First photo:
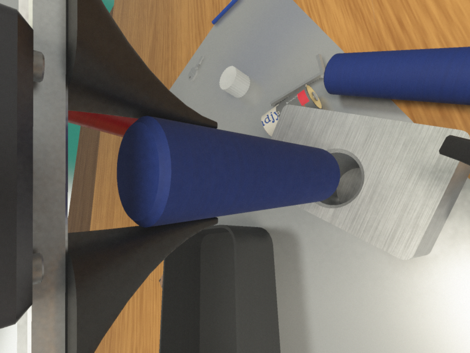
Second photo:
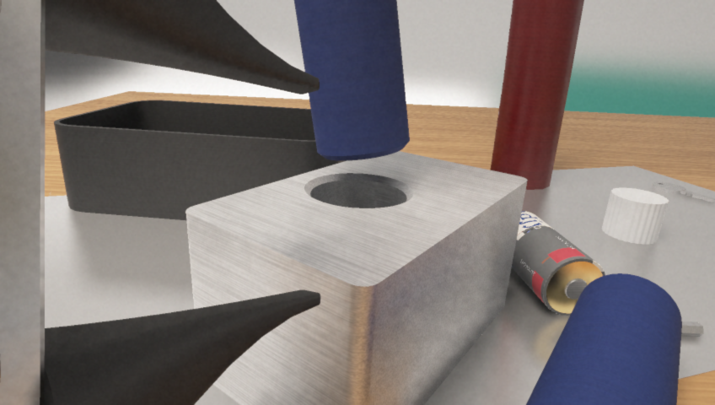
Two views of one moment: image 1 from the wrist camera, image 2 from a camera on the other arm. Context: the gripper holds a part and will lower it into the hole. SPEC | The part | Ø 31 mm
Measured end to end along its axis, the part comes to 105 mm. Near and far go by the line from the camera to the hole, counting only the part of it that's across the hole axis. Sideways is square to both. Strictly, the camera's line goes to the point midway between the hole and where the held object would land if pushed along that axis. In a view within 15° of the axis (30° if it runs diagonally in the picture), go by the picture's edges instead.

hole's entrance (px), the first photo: [331, 177]
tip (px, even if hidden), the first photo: [314, 174]
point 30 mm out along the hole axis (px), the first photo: [307, 167]
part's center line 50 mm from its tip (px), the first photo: [260, 173]
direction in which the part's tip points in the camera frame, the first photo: [0.70, 0.00, 0.71]
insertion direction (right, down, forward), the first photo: [0.70, 0.18, 0.69]
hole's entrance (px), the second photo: [358, 188]
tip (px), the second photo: [364, 150]
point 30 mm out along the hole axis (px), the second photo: [363, 97]
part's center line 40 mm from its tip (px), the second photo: [348, 23]
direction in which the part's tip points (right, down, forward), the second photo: [0.13, 0.95, 0.29]
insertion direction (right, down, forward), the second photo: [-0.04, 0.94, 0.34]
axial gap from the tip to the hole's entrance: 12 mm
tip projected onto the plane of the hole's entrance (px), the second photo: [362, 184]
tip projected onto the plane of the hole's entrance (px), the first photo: [323, 178]

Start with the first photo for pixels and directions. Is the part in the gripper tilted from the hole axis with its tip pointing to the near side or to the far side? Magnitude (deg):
far side, 4°

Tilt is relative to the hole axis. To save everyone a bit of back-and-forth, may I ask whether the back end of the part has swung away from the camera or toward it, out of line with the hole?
Toward

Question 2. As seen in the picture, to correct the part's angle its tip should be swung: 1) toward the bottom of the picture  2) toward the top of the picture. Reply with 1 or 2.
1

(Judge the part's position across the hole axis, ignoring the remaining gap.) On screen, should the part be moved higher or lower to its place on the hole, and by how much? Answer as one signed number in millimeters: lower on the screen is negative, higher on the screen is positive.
+2 mm

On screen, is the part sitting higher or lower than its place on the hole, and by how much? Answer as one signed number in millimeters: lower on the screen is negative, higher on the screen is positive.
-2 mm

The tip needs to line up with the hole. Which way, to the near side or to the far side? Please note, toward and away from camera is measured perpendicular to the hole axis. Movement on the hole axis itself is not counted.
near side

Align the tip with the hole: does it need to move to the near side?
yes
